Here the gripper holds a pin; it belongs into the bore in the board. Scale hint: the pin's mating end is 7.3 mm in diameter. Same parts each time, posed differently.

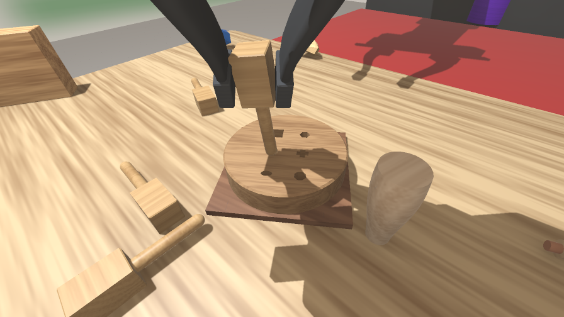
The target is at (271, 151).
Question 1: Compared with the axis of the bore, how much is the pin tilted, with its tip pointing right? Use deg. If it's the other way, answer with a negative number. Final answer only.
+5
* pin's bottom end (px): (272, 153)
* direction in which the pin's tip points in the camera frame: [0.12, 0.71, 0.70]

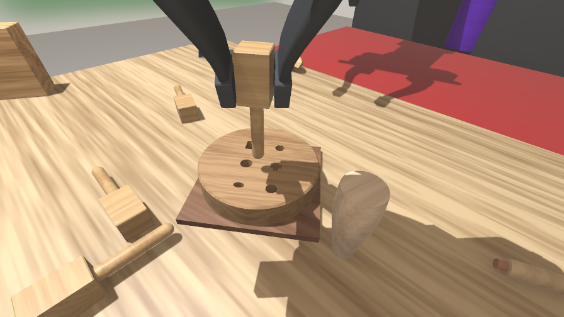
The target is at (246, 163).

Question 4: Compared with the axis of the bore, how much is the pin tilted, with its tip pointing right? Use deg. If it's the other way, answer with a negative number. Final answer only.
0
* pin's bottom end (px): (258, 157)
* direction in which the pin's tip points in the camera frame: [-0.04, 0.76, 0.65]
